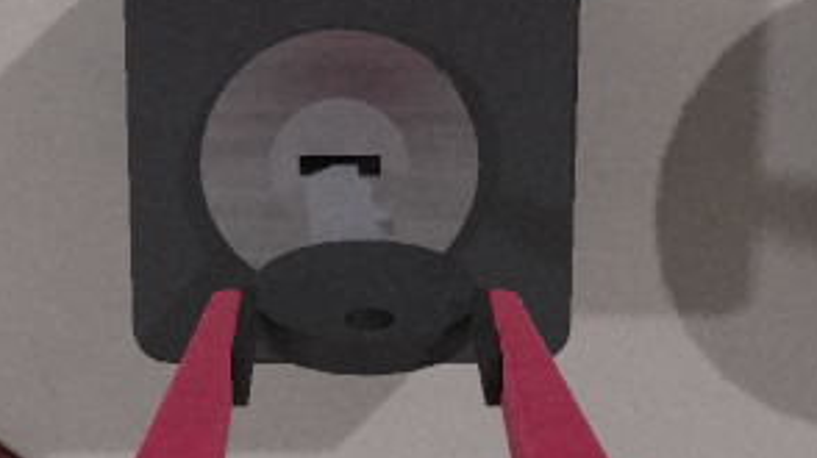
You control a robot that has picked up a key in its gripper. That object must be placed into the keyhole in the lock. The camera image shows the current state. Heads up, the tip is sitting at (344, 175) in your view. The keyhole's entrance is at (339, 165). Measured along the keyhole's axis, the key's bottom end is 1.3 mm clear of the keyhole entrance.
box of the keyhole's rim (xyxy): [299, 154, 380, 176]
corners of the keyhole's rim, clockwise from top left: (299, 154), (380, 154), (380, 176), (299, 176)
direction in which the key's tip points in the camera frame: [-0.06, -0.31, 0.95]
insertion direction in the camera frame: [0.00, -0.21, 0.98]
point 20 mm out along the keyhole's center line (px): (338, 229)
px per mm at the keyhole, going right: 10.1
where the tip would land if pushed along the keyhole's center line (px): (344, 171)
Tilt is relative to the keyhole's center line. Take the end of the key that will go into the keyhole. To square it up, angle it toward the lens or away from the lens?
Away from the lens
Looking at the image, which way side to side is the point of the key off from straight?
Left
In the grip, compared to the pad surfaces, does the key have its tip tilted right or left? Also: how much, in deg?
left, 3°
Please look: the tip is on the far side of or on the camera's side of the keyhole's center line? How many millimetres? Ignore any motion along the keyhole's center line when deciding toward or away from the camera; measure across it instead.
far side, 0.6 mm
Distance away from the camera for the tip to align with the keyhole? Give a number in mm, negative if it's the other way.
-0.6
